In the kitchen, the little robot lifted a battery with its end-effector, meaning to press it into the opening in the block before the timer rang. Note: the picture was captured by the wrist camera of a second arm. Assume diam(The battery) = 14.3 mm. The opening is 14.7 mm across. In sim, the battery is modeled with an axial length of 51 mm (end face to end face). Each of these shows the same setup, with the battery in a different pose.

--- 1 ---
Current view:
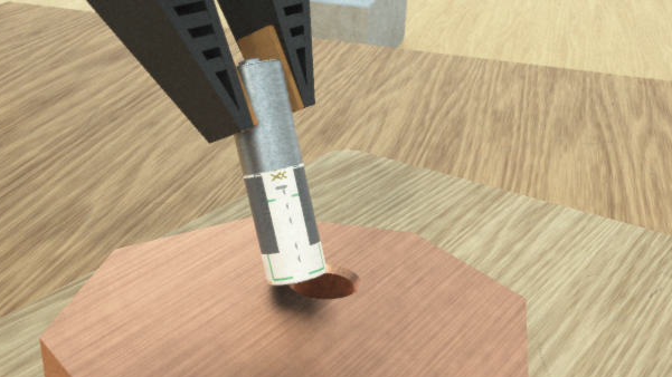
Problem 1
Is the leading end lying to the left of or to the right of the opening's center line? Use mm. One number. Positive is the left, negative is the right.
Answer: 6.5
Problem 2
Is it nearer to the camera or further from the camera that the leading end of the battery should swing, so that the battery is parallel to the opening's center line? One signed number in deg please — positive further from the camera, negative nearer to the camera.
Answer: 19
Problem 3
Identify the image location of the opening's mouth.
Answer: (324, 281)
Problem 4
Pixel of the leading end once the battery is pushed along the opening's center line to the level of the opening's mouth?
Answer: (297, 287)

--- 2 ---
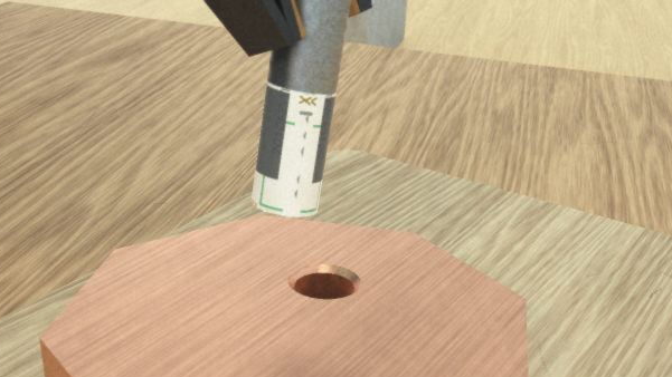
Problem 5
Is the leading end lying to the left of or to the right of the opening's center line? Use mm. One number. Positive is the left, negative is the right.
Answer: 9.7
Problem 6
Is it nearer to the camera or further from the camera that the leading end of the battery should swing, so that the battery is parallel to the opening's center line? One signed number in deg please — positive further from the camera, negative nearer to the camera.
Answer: 7
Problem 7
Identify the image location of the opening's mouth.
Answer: (324, 281)
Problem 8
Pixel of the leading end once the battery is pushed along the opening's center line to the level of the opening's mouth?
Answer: (282, 309)
